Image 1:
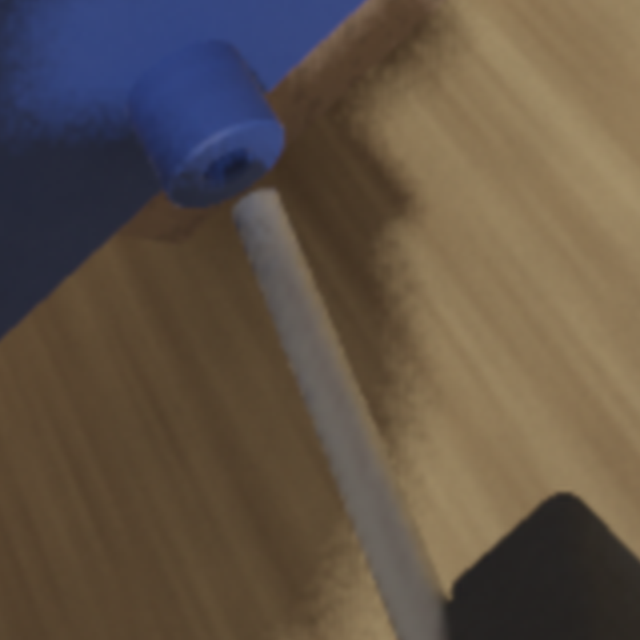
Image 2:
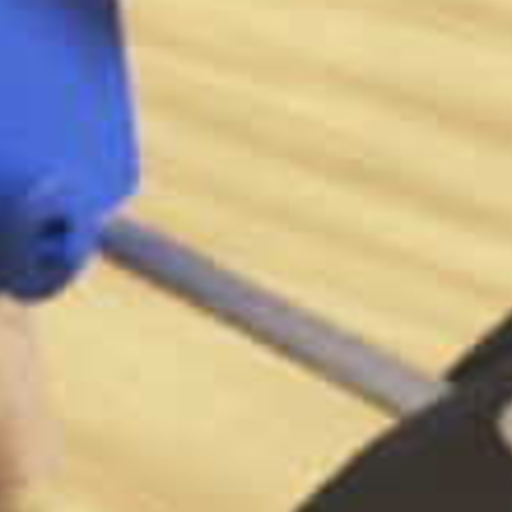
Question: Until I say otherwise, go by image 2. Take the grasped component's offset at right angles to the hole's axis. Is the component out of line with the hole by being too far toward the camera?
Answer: Yes

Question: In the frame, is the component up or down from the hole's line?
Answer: It's up from the line in the frame.

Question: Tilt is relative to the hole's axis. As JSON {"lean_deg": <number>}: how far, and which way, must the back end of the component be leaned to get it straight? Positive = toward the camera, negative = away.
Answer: {"lean_deg": -5}
